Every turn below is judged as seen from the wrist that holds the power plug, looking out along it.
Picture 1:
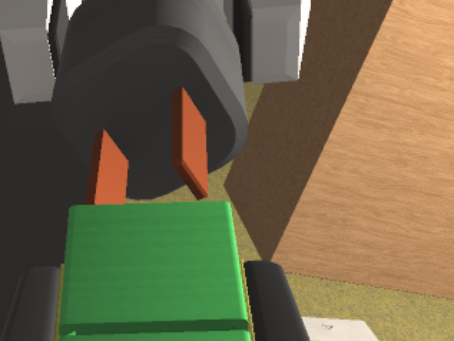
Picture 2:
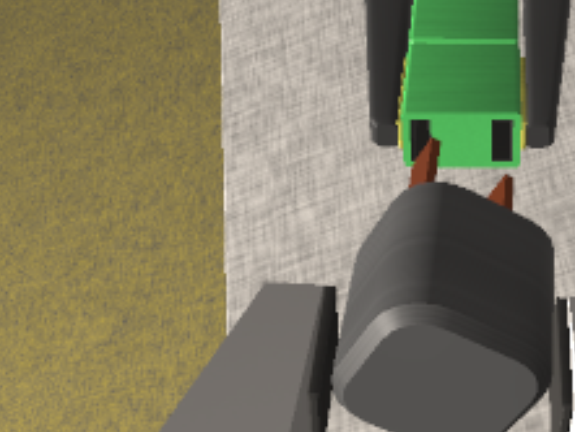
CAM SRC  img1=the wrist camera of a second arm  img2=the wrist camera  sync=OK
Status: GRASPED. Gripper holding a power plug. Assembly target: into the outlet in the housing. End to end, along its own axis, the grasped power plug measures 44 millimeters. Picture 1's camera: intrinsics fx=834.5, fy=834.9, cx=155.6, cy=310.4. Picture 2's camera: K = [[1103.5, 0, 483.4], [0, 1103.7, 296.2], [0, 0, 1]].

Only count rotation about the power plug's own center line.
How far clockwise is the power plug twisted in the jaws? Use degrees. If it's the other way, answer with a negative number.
27.2
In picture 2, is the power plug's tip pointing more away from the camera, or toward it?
Away
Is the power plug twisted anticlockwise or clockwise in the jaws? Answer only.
Clockwise
